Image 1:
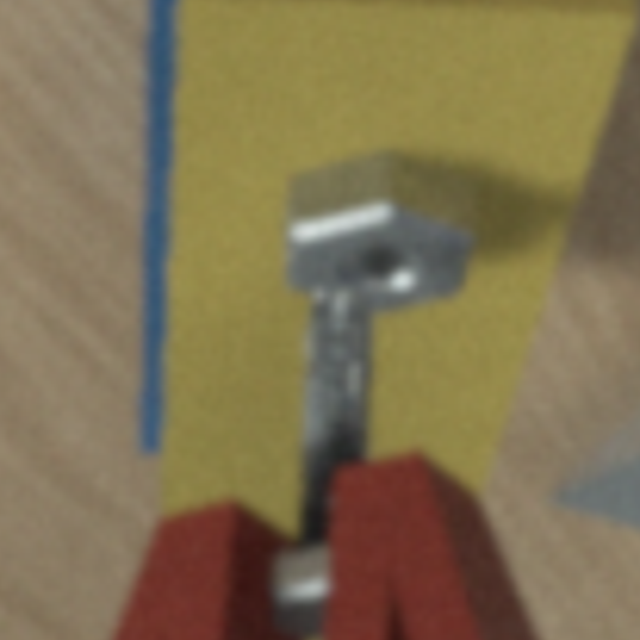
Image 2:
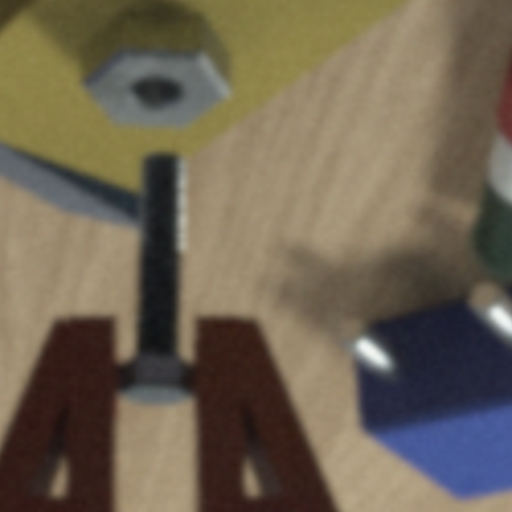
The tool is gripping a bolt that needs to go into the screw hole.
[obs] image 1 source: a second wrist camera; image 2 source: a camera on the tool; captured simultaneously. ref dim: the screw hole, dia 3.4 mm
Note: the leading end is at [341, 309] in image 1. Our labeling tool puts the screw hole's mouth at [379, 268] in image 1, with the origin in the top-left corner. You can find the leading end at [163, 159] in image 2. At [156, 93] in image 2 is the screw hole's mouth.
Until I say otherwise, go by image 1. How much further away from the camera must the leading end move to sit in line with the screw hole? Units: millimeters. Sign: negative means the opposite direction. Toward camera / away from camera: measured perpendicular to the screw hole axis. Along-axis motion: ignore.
2

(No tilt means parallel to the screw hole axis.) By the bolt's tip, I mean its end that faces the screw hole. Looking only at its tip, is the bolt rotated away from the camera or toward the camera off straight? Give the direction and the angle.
Away from the camera, 7°

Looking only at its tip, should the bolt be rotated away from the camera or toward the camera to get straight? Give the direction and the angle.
Toward the camera, 7°

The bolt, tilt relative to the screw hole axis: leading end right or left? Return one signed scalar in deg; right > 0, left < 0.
2
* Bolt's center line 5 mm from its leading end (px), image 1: [337, 398]
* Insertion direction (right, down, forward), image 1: [0.00, -0.90, 0.44]
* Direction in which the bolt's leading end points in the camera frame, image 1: [0.04, -0.83, 0.55]
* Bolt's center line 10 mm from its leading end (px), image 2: [158, 302]
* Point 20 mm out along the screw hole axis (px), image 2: [156, 373]
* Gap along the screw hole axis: 3 mm
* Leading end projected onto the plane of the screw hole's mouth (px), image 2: [163, 116]
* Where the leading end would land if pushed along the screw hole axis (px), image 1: [341, 245]

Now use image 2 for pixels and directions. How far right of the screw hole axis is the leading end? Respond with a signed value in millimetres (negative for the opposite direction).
0

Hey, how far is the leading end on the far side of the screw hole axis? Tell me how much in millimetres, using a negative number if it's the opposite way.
3

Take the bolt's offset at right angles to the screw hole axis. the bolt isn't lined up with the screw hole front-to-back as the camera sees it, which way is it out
back, away from the camera

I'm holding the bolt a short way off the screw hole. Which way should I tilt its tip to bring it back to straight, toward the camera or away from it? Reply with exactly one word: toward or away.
away

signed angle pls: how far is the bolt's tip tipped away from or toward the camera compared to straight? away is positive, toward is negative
-7°
